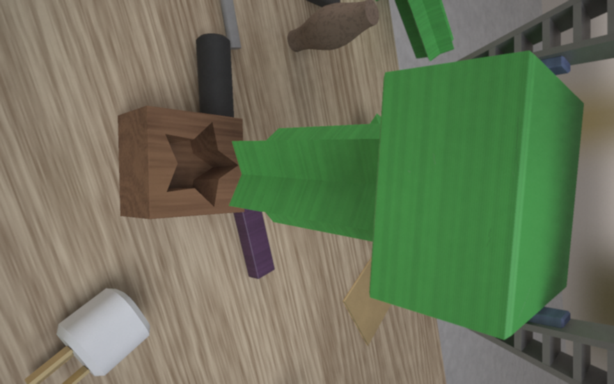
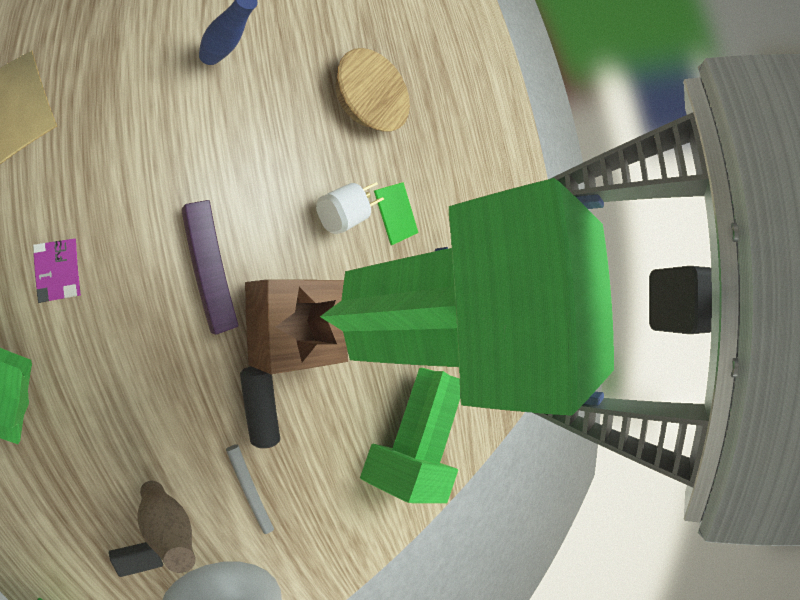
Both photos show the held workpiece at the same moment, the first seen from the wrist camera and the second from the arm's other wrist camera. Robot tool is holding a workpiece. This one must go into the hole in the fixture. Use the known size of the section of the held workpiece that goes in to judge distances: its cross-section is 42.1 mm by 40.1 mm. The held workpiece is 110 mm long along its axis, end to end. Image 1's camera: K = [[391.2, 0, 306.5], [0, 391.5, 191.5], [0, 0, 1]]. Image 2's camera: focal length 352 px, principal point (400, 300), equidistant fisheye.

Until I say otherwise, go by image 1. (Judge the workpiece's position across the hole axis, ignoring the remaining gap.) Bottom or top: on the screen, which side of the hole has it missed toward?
bottom
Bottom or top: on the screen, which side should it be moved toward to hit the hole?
top
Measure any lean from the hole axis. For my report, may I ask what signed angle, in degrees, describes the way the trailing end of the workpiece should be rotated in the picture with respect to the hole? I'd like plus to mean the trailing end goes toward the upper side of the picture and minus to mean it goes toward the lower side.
+4.5°
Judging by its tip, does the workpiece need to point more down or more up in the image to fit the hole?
down
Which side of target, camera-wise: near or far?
Far.
